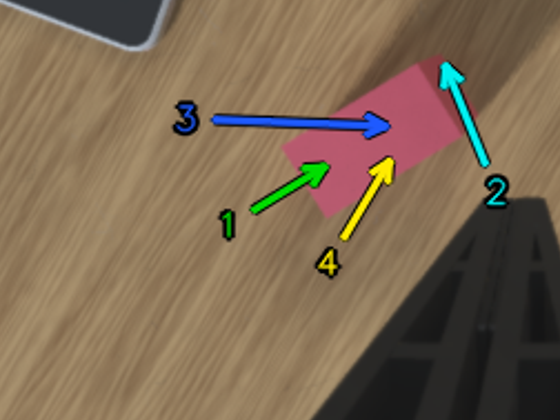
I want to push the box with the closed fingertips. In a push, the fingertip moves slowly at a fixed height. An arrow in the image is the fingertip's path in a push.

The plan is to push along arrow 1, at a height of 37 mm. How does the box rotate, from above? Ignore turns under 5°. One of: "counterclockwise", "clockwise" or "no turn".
no turn

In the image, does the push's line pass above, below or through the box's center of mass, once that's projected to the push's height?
Through it

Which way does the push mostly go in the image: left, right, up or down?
right

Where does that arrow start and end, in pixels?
From [254, 209] to [324, 167]
